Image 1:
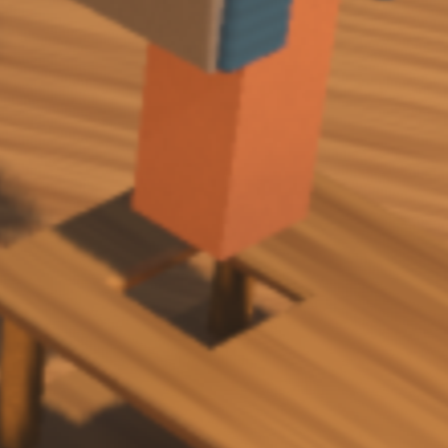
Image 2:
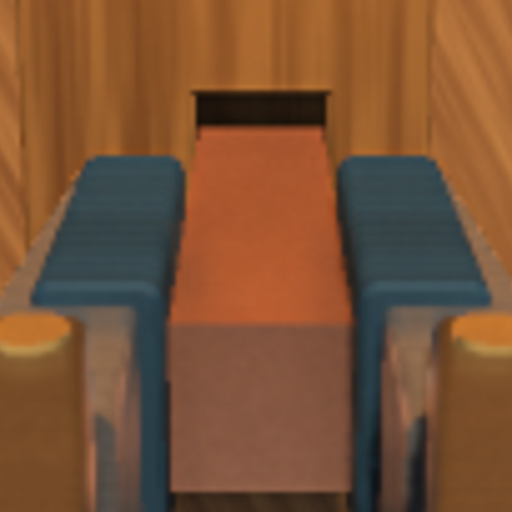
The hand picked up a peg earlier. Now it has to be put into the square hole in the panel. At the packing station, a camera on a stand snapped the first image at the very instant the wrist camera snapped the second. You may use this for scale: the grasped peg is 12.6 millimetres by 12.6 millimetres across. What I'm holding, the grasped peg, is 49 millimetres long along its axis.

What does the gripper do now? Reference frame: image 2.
It's lined up and straight, so push it straight in.
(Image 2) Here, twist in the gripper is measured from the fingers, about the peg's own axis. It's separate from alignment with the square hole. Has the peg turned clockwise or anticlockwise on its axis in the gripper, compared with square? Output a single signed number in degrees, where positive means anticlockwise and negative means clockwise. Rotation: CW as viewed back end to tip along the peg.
0.0
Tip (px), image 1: (218, 212)
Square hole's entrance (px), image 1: (209, 287)
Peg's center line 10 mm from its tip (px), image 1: (228, 130)
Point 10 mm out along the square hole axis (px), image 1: (219, 209)
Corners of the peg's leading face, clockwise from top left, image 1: (131, 207), (217, 166), (306, 217), (220, 261)
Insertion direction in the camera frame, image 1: [0.05, 0.78, 0.63]
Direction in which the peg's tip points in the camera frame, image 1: [0.05, 0.78, 0.63]
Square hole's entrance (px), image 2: (260, 159)
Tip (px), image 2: (260, 187)
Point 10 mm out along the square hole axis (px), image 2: (260, 188)
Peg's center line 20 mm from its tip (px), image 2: (260, 257)
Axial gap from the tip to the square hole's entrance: 0.010 m
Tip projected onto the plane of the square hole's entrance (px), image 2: (260, 159)
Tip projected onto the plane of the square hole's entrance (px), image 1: (209, 287)
